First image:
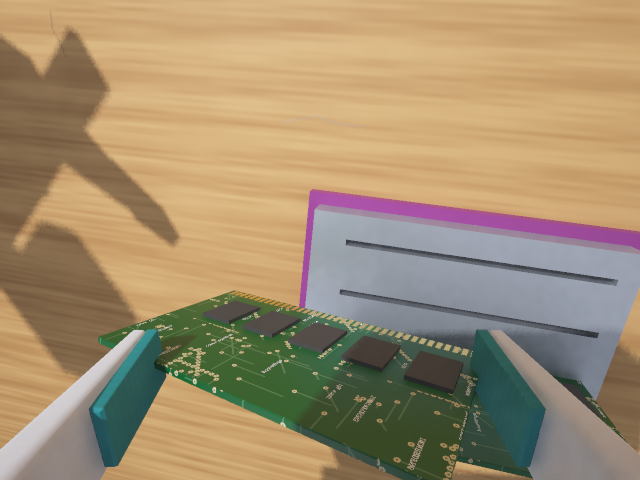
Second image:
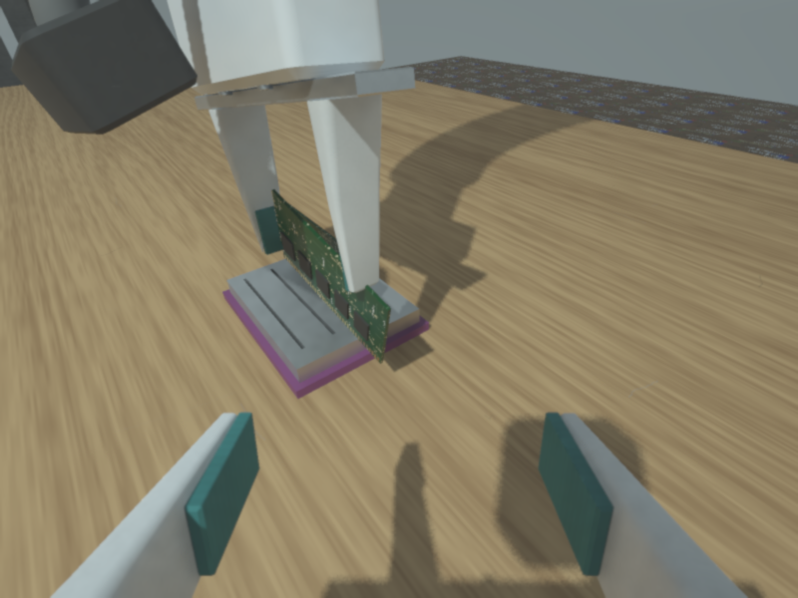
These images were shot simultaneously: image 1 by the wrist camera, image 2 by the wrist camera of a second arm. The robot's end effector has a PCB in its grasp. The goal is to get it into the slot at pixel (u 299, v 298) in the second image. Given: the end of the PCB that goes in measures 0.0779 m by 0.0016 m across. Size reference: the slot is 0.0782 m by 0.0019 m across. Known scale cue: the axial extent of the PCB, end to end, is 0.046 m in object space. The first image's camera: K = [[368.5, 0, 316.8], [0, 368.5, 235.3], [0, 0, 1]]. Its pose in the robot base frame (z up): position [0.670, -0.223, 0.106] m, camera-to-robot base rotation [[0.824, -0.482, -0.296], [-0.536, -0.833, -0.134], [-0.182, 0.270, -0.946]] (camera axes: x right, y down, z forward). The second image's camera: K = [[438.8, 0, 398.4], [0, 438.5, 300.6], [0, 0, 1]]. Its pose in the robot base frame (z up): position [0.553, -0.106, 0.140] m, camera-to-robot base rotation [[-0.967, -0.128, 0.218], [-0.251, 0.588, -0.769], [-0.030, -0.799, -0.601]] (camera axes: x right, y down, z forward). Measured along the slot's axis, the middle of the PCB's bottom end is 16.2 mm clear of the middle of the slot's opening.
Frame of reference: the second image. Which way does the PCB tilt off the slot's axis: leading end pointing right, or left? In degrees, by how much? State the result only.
left, 2 degrees

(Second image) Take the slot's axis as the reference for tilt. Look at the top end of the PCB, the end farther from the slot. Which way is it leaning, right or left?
Right

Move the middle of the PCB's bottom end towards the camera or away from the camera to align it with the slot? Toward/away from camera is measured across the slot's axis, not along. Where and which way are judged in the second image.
away

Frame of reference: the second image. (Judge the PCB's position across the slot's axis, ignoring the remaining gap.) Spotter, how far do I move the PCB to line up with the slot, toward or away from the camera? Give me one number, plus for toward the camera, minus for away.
-34.6 mm
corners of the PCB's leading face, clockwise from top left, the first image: (238, 291), (476, 351), (475, 357), (238, 295)
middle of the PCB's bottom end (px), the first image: (337, 318)
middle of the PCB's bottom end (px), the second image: (330, 306)
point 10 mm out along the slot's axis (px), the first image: (469, 328)
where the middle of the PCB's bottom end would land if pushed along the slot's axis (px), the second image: (334, 331)
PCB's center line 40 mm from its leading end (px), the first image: (245, 380)
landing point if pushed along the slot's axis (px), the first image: (343, 295)
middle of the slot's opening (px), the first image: (462, 312)

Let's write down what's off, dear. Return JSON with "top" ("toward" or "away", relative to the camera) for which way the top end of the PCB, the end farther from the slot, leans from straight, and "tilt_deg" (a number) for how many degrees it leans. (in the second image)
{"top": "toward", "tilt_deg": 21}

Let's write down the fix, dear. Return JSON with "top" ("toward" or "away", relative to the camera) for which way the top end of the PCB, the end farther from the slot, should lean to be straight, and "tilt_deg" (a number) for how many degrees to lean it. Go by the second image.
{"top": "away", "tilt_deg": 21}

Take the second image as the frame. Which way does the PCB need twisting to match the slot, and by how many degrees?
Clockwise, 5°

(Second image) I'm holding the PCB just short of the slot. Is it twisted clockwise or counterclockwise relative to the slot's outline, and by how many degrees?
Counterclockwise, 5 degrees.
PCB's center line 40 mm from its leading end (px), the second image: (327, 254)
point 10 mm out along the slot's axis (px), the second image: (296, 283)
